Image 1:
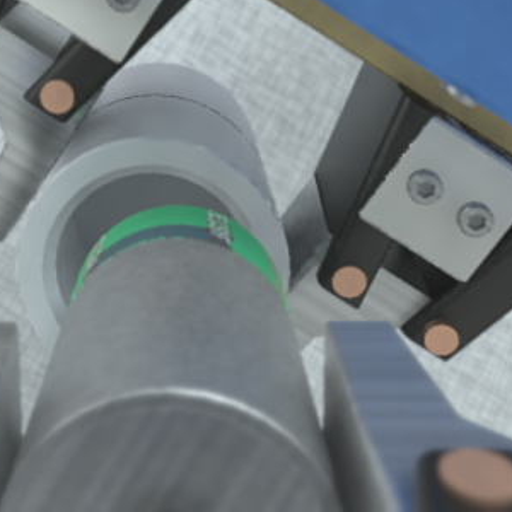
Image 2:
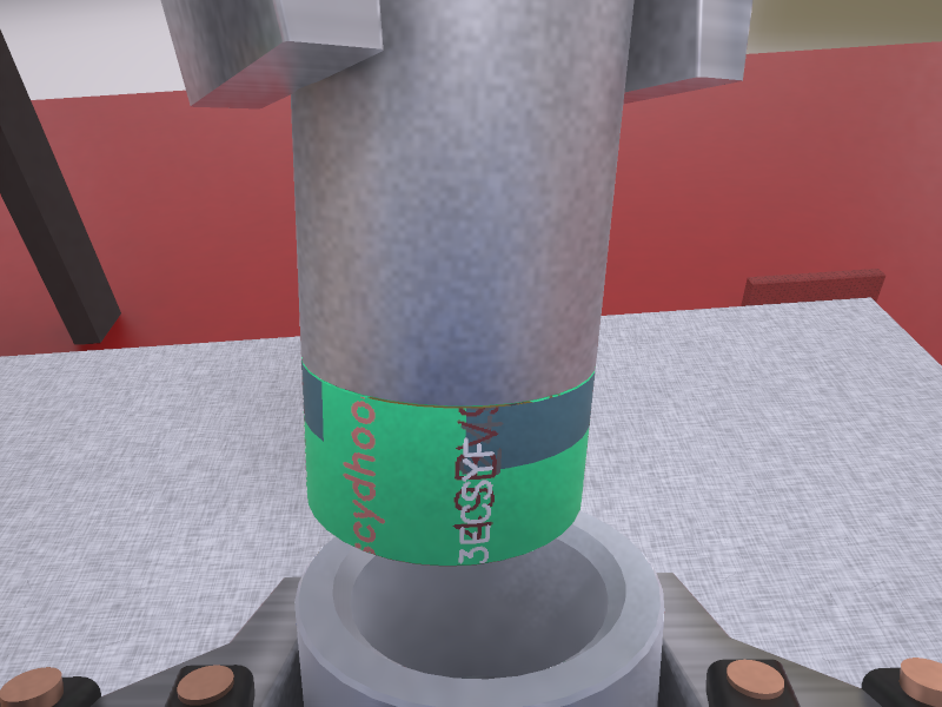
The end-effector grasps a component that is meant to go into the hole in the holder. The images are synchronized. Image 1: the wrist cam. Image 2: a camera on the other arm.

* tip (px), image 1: (179, 308)
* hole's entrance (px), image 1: (151, 271)
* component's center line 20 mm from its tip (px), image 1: (176, 381)
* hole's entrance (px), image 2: (478, 573)
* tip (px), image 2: (445, 486)
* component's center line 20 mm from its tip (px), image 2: (452, 282)
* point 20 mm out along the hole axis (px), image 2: (477, 389)
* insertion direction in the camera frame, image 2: [0.01, 0.97, 0.26]
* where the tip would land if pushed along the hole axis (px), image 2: (447, 584)
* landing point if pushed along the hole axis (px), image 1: (178, 272)
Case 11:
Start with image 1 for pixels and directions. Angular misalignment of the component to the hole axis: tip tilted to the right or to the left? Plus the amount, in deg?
1° right
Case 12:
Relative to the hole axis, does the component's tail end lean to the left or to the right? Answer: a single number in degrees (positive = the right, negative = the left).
-1
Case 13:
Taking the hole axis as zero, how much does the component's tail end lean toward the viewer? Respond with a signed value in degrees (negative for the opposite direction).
4
